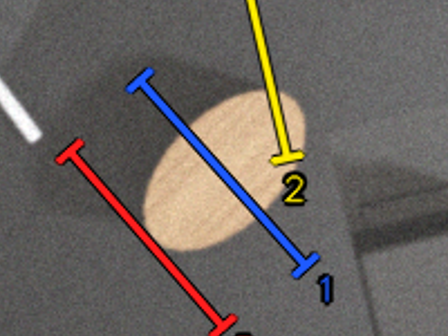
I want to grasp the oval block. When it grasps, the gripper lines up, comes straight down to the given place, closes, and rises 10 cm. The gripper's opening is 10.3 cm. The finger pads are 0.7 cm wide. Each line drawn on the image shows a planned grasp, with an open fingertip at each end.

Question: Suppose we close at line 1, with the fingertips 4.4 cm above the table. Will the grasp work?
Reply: No
